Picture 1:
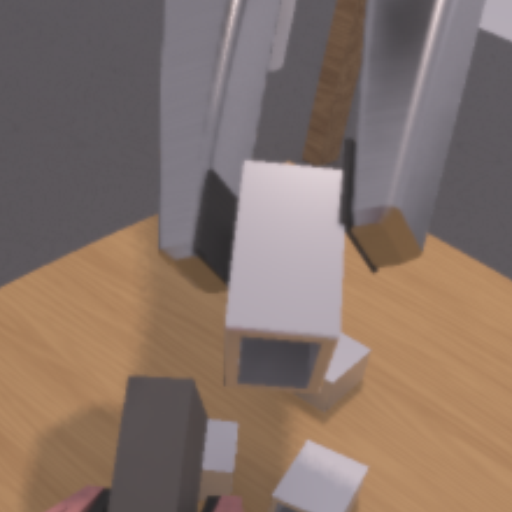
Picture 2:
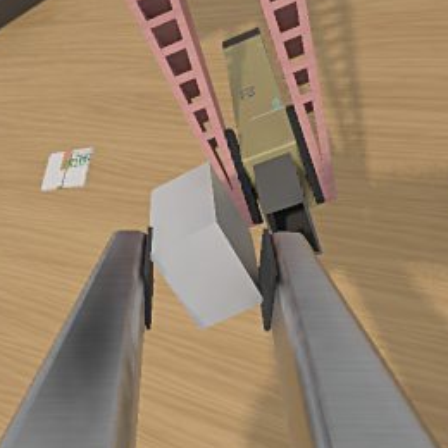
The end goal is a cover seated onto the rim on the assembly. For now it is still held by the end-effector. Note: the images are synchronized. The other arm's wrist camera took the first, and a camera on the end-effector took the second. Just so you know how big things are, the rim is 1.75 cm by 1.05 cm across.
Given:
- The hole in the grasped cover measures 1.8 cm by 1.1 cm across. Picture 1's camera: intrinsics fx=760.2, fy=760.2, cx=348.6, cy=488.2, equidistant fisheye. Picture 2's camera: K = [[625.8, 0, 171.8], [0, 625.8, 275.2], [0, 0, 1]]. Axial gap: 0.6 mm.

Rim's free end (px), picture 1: (170, 397)
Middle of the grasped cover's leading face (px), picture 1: (276, 364)
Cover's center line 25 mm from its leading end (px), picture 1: (287, 221)
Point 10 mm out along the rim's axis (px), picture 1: (178, 343)
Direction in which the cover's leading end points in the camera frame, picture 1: [-0.03, 0.97, -0.23]
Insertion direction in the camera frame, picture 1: [-0.06, 0.96, -0.26]
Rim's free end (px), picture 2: (292, 233)
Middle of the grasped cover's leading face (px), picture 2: (202, 212)
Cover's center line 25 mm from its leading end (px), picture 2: (207, 270)
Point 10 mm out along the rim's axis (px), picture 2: (298, 256)
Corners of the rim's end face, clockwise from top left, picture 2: (261, 212), (303, 197), (322, 253), (282, 266)
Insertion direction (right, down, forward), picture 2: [0.01, -0.60, 0.80]
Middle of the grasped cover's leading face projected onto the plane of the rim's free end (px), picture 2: (202, 210)
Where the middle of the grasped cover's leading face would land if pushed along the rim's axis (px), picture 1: (276, 368)
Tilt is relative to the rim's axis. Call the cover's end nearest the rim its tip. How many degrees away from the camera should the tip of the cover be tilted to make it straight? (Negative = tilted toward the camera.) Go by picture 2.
-2°
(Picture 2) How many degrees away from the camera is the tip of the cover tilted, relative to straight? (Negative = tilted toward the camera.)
2°
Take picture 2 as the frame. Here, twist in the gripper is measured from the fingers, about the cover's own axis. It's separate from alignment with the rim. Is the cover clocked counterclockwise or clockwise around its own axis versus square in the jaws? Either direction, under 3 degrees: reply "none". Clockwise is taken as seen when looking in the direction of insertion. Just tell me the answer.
Counterclockwise
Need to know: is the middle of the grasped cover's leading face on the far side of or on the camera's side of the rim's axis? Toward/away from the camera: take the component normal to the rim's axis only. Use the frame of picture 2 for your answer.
Camera's side
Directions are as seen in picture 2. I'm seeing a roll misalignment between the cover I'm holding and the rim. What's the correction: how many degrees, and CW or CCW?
7° CW
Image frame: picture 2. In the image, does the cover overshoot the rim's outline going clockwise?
No.
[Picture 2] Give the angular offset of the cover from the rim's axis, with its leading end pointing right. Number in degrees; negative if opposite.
-1
